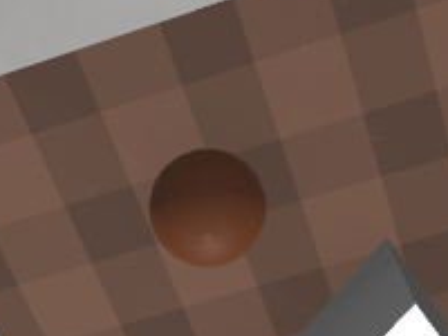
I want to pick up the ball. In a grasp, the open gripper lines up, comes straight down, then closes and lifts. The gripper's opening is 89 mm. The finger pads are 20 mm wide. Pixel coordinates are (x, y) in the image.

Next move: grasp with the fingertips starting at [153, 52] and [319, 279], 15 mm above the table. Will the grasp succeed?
Yes
